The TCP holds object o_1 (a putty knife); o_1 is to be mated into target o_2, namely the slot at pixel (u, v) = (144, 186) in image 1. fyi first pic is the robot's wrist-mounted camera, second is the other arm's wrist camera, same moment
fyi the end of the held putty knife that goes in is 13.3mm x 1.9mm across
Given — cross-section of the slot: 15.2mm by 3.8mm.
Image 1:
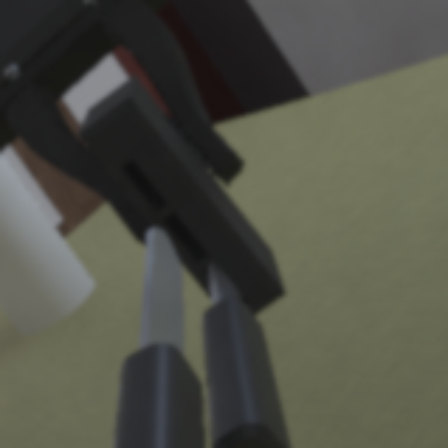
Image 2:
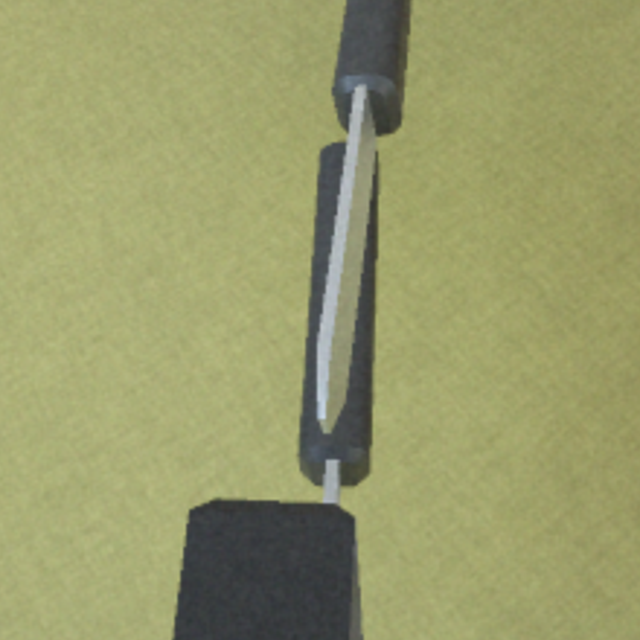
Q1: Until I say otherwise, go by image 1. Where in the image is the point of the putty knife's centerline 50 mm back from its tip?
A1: [163, 340]
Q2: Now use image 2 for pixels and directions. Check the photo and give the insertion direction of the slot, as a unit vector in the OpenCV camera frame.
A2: [-0.08, 0.75, -0.66]
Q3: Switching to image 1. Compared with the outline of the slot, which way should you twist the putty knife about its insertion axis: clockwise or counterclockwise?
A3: Twist it counterclockwise.
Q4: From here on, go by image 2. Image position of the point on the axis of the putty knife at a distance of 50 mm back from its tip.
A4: [359, 164]
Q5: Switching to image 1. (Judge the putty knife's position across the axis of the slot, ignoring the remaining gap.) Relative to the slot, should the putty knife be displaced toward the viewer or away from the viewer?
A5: Toward the viewer
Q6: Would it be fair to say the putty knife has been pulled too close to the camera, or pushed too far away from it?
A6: pushed
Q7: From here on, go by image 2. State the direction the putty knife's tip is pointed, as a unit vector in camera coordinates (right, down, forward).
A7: [-0.15, 0.70, -0.70]
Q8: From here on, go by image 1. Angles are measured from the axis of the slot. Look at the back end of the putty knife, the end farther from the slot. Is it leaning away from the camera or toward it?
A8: Away
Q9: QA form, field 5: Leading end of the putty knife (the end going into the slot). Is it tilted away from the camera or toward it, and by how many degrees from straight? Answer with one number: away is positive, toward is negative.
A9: -6°
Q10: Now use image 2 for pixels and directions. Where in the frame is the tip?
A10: [324, 426]
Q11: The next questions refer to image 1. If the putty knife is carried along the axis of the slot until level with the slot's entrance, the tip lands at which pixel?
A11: [166, 212]
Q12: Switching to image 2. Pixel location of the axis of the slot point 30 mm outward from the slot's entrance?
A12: [324, 342]
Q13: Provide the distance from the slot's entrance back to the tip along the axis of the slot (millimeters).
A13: 22 mm
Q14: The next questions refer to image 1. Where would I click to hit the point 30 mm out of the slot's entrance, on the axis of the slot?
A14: [141, 219]
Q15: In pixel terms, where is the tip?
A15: [165, 238]
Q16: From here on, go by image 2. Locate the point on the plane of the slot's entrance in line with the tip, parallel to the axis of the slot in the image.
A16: [314, 575]
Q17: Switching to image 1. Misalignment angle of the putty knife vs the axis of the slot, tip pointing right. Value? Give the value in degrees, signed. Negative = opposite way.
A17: 0
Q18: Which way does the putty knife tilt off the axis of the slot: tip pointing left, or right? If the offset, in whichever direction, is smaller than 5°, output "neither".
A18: neither
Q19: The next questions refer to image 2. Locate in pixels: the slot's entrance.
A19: [310, 555]
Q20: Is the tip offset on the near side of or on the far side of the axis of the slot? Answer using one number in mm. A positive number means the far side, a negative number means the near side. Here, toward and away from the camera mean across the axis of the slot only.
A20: 9
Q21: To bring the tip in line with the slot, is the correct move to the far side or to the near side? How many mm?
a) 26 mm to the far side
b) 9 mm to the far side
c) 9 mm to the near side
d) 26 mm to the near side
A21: c
